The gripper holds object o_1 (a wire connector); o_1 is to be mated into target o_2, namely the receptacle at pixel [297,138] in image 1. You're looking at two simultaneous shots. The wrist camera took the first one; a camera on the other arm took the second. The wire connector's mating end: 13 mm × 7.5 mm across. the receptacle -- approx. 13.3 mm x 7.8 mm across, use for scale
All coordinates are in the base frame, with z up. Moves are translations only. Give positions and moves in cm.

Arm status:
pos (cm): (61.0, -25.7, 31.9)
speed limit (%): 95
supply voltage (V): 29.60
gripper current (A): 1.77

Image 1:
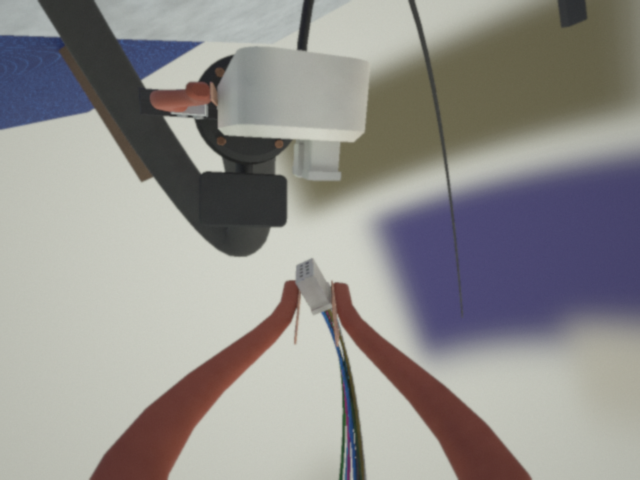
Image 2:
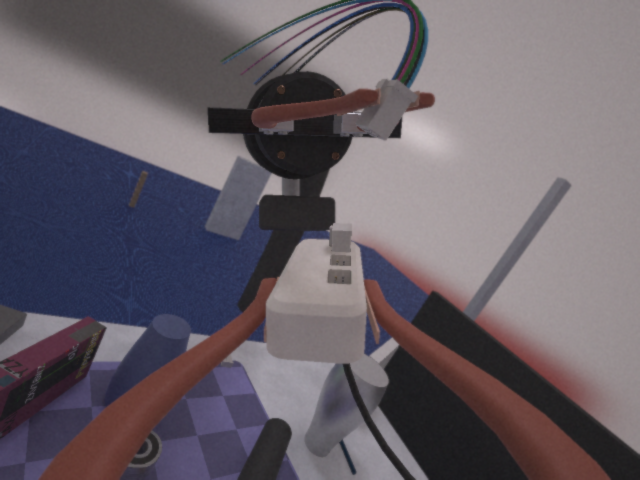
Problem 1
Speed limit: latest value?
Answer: 95%
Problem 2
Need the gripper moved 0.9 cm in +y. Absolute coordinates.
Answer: (61.0, -24.8, 31.9)
